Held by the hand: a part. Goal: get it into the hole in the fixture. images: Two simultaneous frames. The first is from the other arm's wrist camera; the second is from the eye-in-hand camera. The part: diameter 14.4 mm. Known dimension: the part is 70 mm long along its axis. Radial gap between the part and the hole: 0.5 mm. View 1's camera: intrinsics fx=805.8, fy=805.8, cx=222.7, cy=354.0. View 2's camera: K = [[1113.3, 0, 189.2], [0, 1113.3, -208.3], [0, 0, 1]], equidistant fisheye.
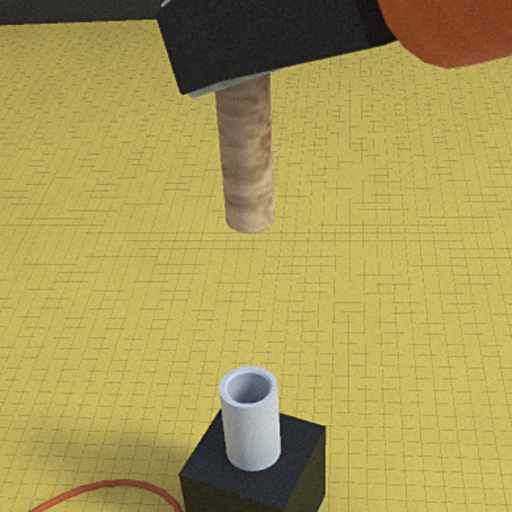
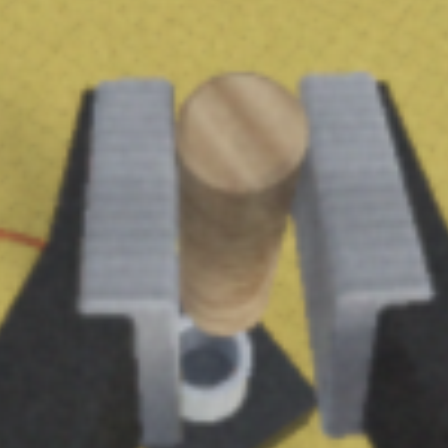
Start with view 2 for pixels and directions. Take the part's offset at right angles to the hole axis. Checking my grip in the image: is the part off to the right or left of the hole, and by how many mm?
Right, 3 mm

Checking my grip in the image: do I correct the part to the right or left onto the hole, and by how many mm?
Left, 3 mm

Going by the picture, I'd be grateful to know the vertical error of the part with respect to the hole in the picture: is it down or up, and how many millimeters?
Down, 5 mm

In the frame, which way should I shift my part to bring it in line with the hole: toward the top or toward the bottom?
top
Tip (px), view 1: (250, 221)
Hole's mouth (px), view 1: (248, 386)
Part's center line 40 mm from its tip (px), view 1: (242, 91)
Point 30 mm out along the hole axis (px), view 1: (242, 322)
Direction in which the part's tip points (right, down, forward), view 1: [0.07, 0.73, 0.68]
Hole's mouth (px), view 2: (204, 354)
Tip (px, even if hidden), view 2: (224, 294)
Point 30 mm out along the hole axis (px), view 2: (204, 324)
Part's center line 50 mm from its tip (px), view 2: (235, 189)
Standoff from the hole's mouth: 71 mm
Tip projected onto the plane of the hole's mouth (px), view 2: (218, 375)
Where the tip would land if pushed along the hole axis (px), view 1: (262, 391)
